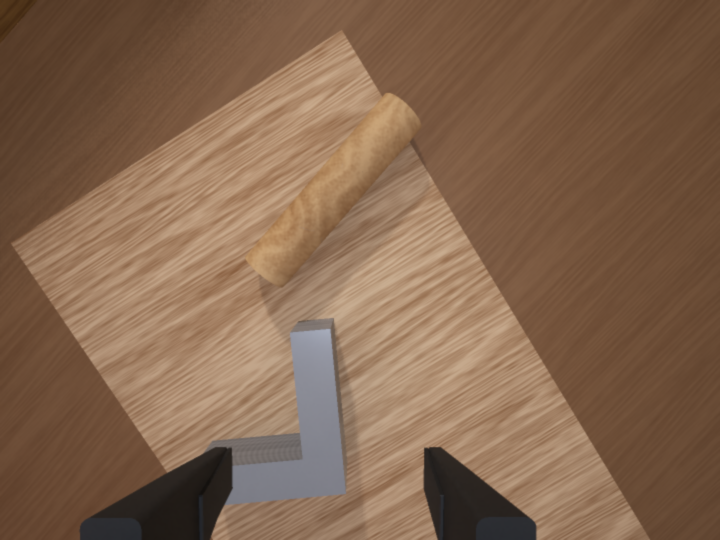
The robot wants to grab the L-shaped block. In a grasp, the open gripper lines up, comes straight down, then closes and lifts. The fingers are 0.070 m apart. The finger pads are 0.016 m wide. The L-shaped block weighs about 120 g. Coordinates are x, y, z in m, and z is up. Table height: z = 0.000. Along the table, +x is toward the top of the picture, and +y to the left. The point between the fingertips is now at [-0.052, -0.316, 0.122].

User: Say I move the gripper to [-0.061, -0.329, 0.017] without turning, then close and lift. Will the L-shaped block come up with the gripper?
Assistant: No

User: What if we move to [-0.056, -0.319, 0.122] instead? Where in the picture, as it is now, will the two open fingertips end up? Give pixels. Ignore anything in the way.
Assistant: [242, 477] and [433, 476]

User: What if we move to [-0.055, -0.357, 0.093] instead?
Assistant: [345, 438] and [505, 438]

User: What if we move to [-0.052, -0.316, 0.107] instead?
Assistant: [244, 447] and [417, 447]

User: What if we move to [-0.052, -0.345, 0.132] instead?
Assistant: [308, 484] and [512, 484]
